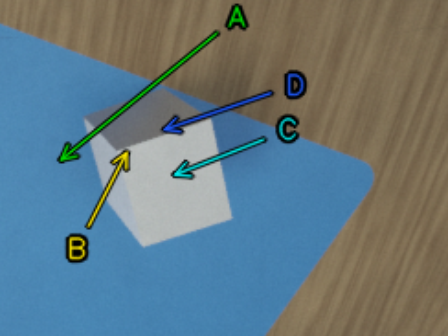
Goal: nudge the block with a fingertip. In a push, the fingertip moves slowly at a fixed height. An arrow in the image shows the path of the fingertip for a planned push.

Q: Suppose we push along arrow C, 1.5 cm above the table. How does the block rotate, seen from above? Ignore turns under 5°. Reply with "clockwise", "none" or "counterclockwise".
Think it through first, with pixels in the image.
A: The push goes from [263, 139] to [175, 174].
In the image, it goes mostly left.
The center of mass is at [153, 164]. Projected to the push's height, it's at [148, 159].
The push's line passes below the center of mass.
Pushing left, below the center of mass, turns it clockwise.
Answer: clockwise
